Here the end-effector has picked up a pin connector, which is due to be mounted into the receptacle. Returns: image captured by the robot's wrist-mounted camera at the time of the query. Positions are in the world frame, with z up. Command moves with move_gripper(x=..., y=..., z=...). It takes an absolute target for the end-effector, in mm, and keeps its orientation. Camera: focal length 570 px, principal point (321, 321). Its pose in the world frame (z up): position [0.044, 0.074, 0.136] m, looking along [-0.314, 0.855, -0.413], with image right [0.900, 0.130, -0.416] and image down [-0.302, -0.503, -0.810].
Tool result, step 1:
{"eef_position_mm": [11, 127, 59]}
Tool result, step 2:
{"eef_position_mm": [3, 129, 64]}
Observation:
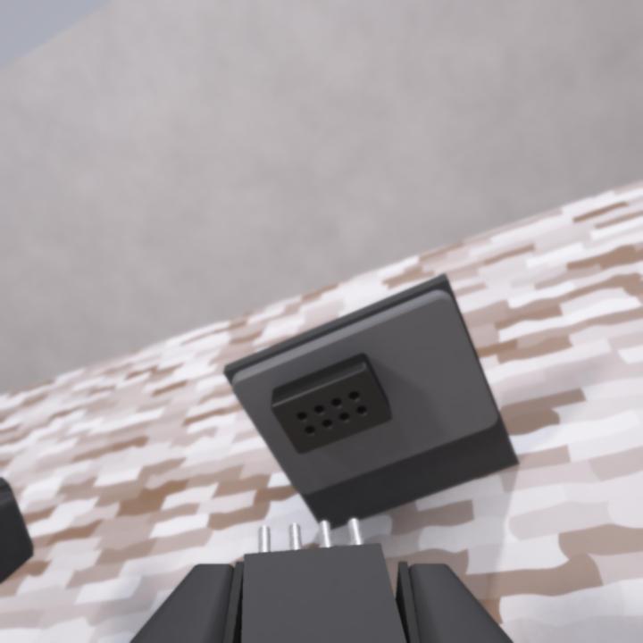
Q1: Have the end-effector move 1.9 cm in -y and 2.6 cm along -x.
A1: move_gripper(x=-23, y=110, z=64)
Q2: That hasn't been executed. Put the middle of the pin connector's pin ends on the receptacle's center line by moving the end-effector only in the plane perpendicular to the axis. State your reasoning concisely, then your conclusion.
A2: Now at [3, 129, 64]
Move by [0, 0, -15]
x: 3 + 0 = 3
y: 129 + 0 = 129
z: 64 - 15 = 49
Final answer: move_gripper(x=3, y=129, z=49)
